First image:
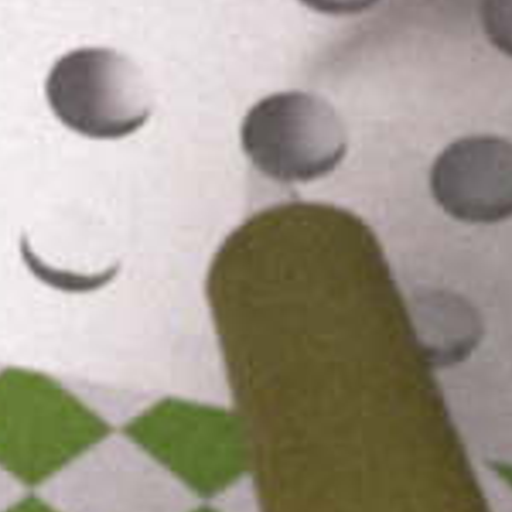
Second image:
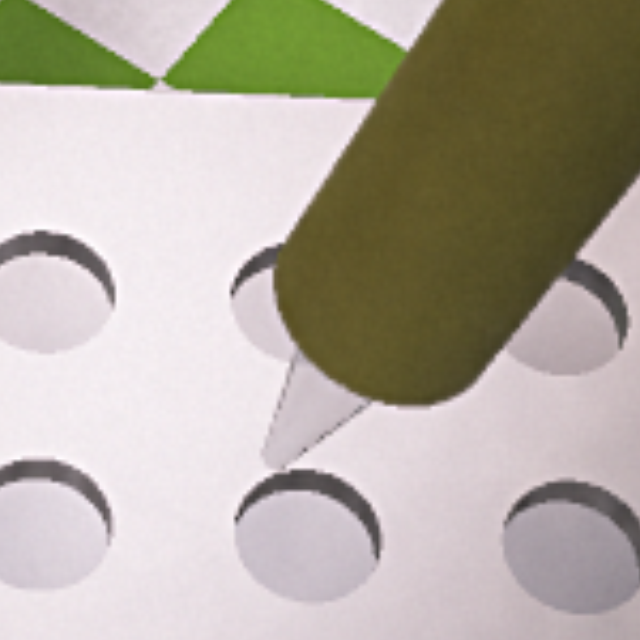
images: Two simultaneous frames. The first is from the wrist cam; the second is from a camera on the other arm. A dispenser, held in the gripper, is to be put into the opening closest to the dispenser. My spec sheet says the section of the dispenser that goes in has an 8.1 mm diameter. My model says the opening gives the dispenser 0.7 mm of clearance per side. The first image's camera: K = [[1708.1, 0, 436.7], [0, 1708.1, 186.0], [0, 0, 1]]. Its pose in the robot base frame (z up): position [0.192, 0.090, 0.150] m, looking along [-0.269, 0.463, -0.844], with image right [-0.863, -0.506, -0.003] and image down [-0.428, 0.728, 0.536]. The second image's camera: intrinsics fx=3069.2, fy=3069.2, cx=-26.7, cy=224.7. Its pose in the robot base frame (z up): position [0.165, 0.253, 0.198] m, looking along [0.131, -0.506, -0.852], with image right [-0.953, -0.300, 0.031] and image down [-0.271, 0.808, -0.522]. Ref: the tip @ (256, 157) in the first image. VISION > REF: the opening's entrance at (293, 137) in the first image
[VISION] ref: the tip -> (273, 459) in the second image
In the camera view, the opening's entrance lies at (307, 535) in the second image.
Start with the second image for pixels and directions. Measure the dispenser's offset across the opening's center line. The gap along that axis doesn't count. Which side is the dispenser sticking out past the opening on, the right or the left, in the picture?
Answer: left
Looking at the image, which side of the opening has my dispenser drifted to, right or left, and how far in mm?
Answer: Left, 3.3 mm
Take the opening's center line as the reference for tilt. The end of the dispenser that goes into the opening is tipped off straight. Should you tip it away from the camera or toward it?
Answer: away
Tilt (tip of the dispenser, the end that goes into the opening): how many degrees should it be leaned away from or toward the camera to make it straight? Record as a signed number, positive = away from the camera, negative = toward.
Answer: 8°
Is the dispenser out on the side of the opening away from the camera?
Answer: Yes
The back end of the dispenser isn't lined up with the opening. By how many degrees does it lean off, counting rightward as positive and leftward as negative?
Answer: +13°
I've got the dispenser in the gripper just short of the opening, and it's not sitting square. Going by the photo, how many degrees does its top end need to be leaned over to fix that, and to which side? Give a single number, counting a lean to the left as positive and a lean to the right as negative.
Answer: 13°
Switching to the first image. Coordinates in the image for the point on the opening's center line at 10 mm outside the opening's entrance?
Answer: (284, 198)
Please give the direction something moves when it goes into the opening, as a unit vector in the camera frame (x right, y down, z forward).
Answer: [0.00, -0.54, 0.84]
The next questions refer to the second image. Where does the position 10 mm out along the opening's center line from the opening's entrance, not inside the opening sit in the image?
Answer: (327, 464)
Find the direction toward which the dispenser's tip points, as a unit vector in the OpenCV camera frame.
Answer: [-0.28, 0.55, 0.79]
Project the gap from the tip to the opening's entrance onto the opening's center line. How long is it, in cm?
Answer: 0.72 cm
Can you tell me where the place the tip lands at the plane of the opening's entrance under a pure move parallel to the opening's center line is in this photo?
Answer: (260, 510)
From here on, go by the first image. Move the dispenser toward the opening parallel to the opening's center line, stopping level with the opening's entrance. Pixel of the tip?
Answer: (264, 114)
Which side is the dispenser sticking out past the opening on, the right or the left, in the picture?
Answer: left
